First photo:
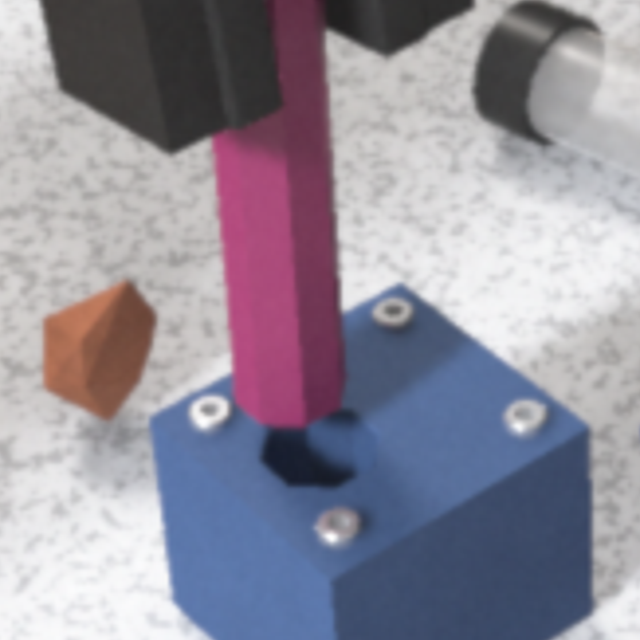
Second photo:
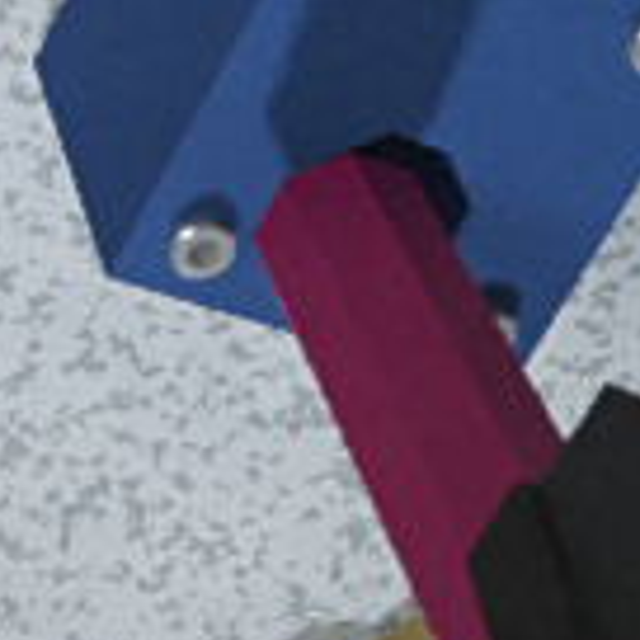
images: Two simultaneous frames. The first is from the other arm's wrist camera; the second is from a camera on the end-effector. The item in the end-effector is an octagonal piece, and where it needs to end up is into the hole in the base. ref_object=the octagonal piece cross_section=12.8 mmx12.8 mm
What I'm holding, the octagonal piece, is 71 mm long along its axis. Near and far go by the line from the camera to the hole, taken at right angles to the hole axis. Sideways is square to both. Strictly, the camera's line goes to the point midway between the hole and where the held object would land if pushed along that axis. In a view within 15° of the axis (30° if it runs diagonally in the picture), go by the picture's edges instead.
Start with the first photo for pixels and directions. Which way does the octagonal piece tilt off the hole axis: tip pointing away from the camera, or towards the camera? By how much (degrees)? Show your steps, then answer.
If it were straight, the octagonal piece would be seen about 49° from end-on
It's seen about 50° from end-on
Its rear end leans 50 - 49 = 1° away from the camera, so its tip points towards the camera
=> Towards, 1°
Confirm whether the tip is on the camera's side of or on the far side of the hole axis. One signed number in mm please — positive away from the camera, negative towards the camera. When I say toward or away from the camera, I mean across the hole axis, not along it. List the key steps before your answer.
The first photo: tip at [291, 395], hole at [320, 446]
The second photo: tip at [337, 223], hole at [383, 214]
Let g be the gap along the axis, d the offset away from the first photo's camera, and s the offset to the right in the first photo
s ≈ -2.9 mm
In the first photo it looks 6.3 mm out along the axis: 0.75 g + 0.67 d = 6.3
In the second photo it looks -0.9 mm out along the axis: 0.64 g - 0.76 d - 0.07 s = -0.9
Solving: g = 4.1 mm, d = 4.9 mm
=> +4.9
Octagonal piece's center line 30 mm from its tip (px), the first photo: [276, 193]
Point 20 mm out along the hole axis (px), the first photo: [309, 316]
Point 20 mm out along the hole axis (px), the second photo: [471, 382]
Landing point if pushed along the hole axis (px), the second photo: [322, 191]
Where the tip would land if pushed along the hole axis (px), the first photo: [294, 421]
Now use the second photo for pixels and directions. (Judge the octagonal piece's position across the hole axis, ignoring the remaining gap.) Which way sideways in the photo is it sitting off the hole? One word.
left
